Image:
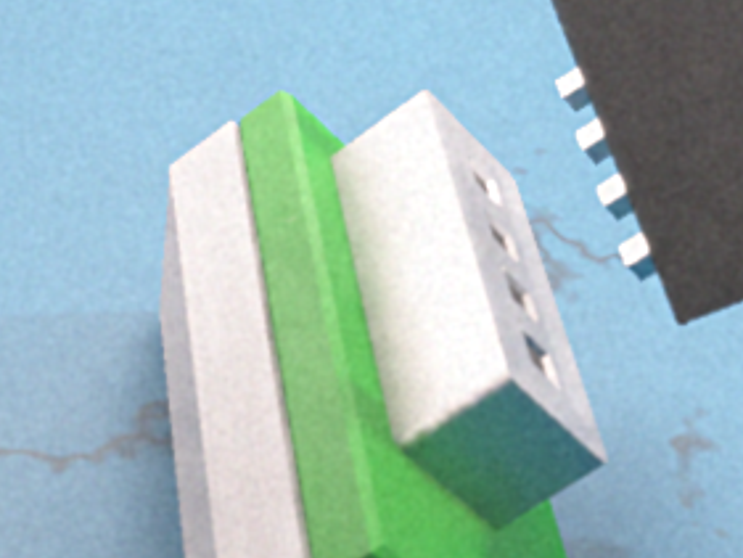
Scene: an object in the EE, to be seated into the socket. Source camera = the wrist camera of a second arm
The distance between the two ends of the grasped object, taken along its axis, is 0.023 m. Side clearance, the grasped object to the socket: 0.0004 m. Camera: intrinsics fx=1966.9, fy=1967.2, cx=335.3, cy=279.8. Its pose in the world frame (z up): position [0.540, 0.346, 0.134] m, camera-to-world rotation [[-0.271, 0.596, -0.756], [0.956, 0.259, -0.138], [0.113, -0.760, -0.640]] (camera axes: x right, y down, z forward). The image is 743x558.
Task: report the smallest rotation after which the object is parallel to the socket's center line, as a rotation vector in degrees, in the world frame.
[2, 1, 0]
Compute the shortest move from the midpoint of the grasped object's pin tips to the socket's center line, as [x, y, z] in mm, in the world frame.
[2.9, 1.5, -0.2]
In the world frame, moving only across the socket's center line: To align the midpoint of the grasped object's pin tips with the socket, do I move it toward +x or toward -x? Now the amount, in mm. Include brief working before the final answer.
Move toward the bottom of the picture ≈ 2.3 mm, along [0.37, 0.75, -0.54]
Move further from the camera ≈ -2.4 mm, along [-0.88, 0.11, -0.46]
x: 2.3 × 0.37 + -2.4 × -0.88 = 3.0 mm
So: 3.0 mm +x
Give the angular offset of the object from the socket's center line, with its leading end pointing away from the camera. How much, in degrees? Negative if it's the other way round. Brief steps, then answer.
Leading end at [596, 176]
10 mm back along its center line: [694, 114]
If it were straight, that would be at [692, 111]
The difference has a component of 0.4 px further from the camera
At about 1.62 px/mm, that's 0.4 / 1.62 = 0.2 mm
Its rear end leans asin(0.2 / 10) = 1° that way, so its leading end points nearer to the camera
So: -1
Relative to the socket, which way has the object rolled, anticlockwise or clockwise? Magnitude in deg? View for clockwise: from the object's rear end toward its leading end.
1° clockwise
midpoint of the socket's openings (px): [511, 265]
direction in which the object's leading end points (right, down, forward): [-0.80, 0.52, 0.30]
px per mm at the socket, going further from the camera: 2.9
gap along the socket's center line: 10.2 mm
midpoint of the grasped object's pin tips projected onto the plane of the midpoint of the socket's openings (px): [502, 239]
